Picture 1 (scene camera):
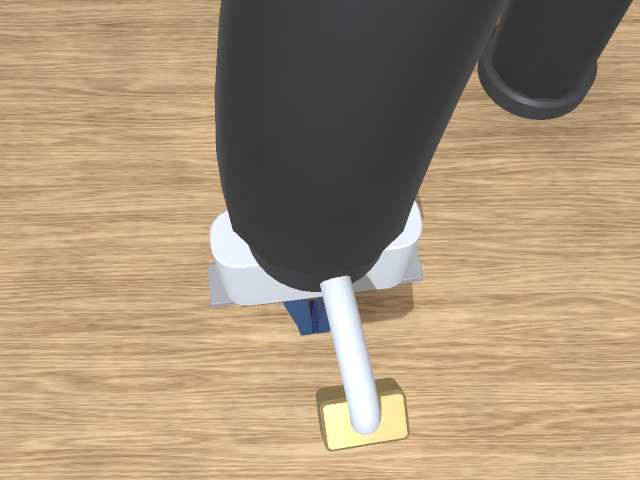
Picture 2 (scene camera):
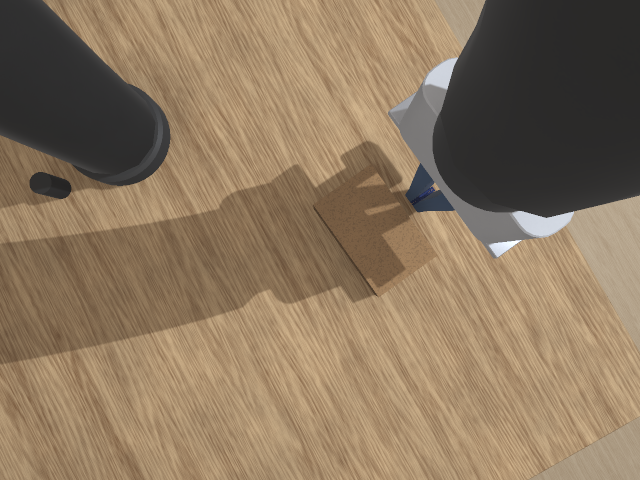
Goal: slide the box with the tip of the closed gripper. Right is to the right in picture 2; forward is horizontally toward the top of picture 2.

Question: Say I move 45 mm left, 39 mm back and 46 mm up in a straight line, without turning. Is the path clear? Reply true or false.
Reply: false
